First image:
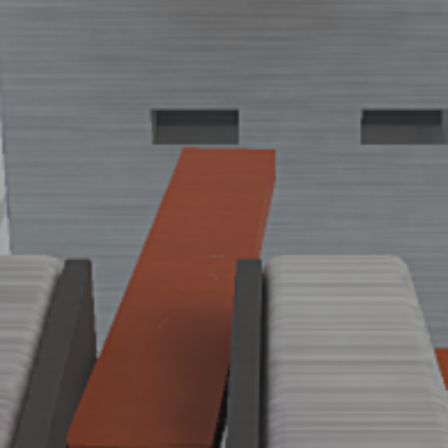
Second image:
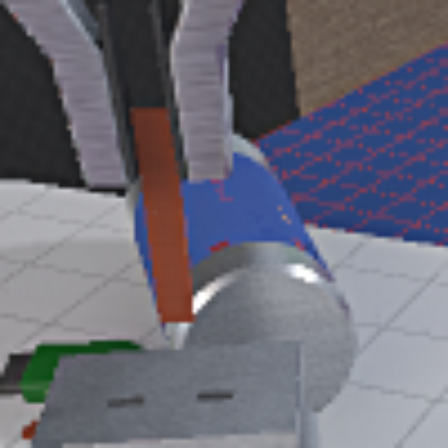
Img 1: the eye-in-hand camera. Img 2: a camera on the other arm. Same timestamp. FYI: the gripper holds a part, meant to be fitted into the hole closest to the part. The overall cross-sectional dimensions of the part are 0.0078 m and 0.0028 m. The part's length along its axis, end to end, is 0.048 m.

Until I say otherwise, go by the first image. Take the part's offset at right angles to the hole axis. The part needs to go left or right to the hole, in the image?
Left

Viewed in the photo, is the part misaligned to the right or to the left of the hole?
Right

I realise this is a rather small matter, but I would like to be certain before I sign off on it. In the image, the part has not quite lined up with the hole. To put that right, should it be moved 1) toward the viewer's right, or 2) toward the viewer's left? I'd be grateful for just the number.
2

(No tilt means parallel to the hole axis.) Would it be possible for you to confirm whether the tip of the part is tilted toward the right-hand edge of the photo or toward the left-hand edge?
It is tilted toward the right-hand edge.

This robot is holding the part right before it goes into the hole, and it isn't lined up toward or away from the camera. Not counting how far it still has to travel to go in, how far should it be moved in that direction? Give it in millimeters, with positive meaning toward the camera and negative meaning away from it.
-5.3 mm
